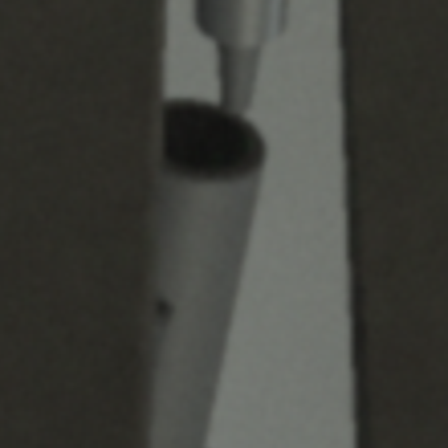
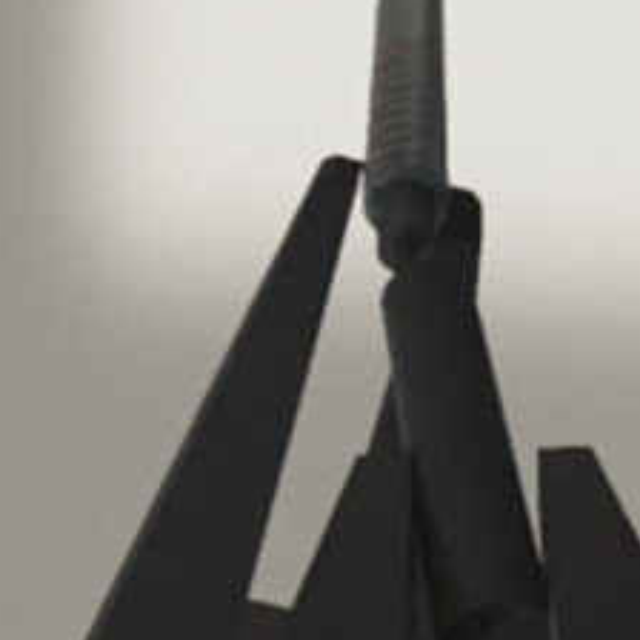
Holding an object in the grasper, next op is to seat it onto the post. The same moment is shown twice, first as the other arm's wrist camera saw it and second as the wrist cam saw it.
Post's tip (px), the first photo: (235, 105)
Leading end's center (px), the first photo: (197, 137)
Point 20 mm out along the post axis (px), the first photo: (224, 322)
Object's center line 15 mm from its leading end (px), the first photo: (164, 300)
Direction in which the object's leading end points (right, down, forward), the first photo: [0.17, -0.91, -0.38]
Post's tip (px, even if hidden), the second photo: (403, 281)
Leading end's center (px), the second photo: (427, 298)
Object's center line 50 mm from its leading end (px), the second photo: (491, 611)
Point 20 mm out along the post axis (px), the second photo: (400, 377)
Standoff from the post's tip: 0.003 m
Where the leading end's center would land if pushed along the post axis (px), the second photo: (427, 284)
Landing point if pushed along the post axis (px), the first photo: (198, 101)
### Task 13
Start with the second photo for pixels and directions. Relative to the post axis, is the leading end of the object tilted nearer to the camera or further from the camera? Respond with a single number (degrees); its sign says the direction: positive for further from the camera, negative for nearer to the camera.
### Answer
-3.4
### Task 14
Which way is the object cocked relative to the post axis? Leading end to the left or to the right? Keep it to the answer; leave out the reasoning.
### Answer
Left
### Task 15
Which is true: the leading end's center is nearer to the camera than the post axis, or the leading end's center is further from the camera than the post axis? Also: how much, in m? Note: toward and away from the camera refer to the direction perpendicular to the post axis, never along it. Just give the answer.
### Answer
0.000 m
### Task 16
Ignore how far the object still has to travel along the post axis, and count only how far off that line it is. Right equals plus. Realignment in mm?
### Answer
-3 mm
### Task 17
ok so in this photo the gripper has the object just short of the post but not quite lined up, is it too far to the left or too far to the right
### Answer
too far to the right
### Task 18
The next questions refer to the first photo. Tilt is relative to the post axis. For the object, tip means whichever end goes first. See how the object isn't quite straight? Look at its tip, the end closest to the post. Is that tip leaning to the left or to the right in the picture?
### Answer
Right
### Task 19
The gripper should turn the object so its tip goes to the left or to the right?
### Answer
So the tip goes to the left.
